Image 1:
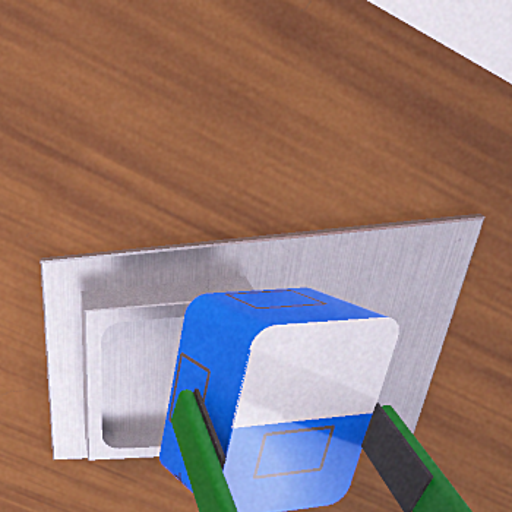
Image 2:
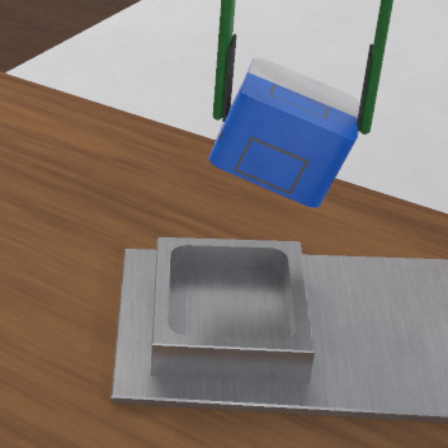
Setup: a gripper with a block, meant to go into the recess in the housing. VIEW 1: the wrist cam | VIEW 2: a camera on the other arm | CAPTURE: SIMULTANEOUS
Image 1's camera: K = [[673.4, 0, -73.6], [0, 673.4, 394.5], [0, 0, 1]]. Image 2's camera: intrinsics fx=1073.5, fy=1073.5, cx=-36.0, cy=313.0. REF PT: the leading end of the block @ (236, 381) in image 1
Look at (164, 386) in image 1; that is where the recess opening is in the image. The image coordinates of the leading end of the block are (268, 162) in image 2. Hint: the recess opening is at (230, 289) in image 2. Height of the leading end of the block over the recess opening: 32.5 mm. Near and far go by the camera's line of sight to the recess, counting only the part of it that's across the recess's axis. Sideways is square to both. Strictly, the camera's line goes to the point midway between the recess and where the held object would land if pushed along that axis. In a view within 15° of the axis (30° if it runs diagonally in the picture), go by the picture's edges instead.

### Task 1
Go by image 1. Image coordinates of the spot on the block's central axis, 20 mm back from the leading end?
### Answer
(294, 417)
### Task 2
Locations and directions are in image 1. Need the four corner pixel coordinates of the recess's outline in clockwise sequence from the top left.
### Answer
(101, 323), (238, 312), (222, 443), (102, 449)
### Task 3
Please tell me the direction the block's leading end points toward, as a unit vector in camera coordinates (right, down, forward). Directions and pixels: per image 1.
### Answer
[-0.23, -0.41, 0.88]
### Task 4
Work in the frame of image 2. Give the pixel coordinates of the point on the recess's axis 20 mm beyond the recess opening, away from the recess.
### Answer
(235, 236)
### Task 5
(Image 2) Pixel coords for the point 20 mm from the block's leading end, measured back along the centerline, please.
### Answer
(298, 104)
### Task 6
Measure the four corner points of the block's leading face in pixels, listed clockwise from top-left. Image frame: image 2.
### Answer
(224, 118), (325, 161), (319, 211), (206, 163)
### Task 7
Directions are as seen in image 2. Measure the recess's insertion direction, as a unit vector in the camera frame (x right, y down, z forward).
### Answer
[0.08, 0.78, 0.61]
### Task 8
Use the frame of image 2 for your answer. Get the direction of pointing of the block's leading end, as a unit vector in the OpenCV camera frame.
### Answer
[-0.29, 0.79, 0.53]
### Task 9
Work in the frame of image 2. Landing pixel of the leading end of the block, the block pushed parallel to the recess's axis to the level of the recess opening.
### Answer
(259, 248)
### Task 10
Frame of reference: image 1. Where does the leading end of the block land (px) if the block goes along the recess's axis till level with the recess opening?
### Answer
(205, 316)
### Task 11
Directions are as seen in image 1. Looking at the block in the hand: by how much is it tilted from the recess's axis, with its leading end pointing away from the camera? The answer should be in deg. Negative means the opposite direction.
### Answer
0
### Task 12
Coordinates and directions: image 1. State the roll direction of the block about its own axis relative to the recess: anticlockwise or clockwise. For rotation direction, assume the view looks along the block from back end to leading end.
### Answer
Clockwise
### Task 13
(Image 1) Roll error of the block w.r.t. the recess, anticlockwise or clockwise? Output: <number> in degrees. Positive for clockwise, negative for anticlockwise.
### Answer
10
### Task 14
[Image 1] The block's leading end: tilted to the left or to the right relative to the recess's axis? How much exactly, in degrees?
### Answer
Left, 22°
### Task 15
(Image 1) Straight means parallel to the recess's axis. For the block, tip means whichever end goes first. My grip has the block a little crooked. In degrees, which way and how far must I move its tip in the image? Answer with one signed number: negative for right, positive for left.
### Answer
-22°
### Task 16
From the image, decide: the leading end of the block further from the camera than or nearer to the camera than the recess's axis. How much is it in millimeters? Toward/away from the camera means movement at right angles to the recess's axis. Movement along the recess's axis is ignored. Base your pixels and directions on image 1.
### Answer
Nearer, 19 mm
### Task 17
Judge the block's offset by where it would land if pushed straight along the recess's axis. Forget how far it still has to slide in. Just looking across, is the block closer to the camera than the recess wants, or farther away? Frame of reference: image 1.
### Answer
closer
